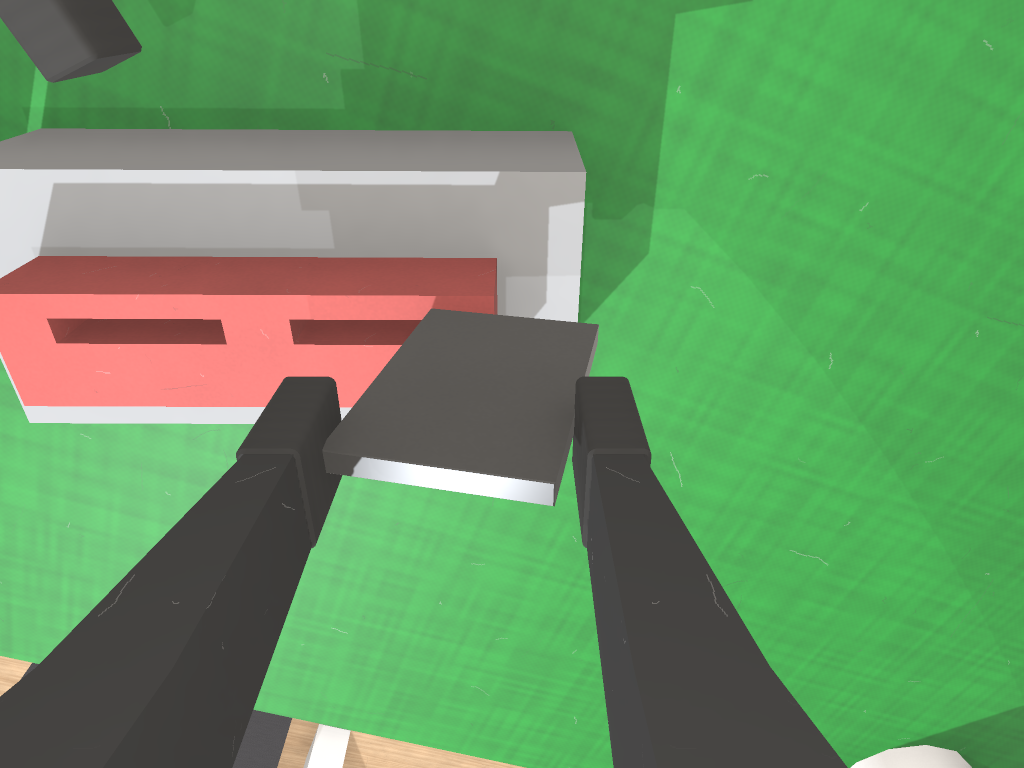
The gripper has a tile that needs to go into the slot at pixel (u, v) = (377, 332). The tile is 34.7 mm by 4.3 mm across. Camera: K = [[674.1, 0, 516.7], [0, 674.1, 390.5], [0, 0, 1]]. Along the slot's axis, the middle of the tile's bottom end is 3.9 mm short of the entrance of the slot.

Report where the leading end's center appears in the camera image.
(513, 325)
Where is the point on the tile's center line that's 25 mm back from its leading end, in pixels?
(481, 387)
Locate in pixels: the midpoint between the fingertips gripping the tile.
(458, 421)
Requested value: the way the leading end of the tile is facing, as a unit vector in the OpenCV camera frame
[0.22, -0.51, 0.83]
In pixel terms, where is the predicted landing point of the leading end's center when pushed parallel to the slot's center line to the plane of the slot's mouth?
(513, 317)
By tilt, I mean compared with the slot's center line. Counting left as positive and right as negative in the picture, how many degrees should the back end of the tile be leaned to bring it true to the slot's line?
-12.2°
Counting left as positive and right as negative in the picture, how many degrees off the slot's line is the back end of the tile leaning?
12.2°
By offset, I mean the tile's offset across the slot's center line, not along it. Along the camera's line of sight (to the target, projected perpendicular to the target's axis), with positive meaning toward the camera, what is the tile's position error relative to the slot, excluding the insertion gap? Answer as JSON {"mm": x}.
{"mm": 10.3}
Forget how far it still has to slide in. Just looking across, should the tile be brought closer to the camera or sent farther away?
farther away
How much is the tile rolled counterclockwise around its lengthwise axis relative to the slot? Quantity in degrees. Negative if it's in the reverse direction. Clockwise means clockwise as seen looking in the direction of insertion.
0.3
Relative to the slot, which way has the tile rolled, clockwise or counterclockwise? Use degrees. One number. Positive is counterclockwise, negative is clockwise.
0.3
